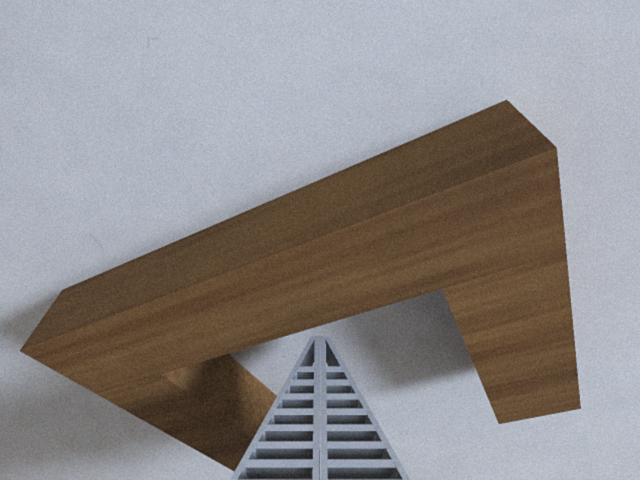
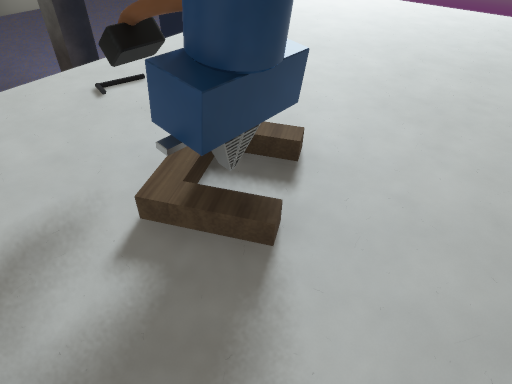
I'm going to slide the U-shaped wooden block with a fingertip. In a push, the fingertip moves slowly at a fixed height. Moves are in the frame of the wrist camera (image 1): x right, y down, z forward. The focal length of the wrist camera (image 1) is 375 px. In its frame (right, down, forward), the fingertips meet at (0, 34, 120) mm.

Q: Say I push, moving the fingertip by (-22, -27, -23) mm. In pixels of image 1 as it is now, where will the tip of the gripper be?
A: (234, 266)

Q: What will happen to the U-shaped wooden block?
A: It slides along with almost no turn.
